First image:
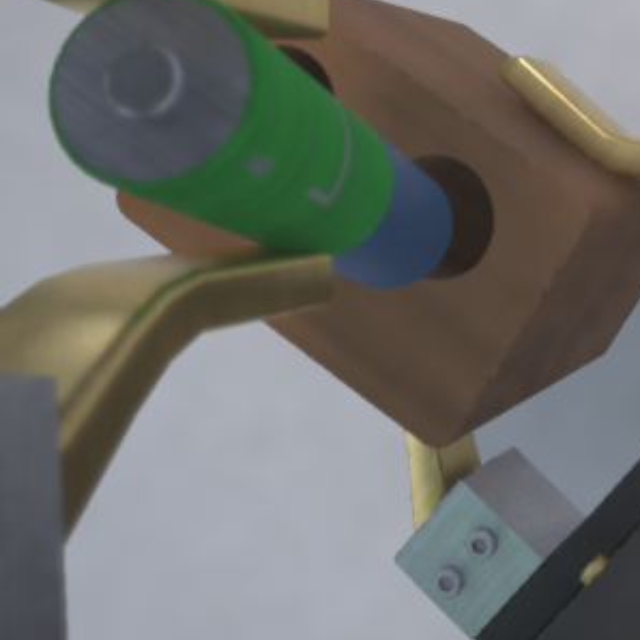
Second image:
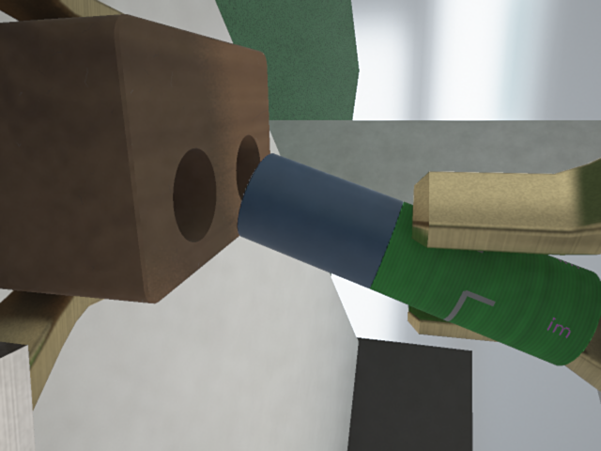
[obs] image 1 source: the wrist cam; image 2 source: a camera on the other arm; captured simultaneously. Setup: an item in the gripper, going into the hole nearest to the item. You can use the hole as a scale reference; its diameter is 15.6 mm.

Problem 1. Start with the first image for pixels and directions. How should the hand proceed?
Tilt the item's back end 13° down in the image and 14° away from the camera, pivoting on its tip. Then push it straight in.
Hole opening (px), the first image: [436, 217]
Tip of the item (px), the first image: [390, 226]
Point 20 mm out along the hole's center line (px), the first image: [345, 228]
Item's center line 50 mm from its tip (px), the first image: [151, 85]
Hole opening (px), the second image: [196, 195]
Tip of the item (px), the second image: [256, 194]
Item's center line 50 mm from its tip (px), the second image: [574, 318]
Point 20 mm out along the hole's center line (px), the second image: [315, 199]
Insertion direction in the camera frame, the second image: [-0.97, -0.04, 0.23]
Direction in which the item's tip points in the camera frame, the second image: [-0.92, -0.36, 0.16]
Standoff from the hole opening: 1.04 cm
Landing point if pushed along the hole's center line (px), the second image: [196, 192]
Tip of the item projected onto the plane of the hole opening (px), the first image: [434, 221]
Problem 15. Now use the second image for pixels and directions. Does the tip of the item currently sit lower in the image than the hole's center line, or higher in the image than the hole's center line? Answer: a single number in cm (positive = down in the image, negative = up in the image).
-0.05
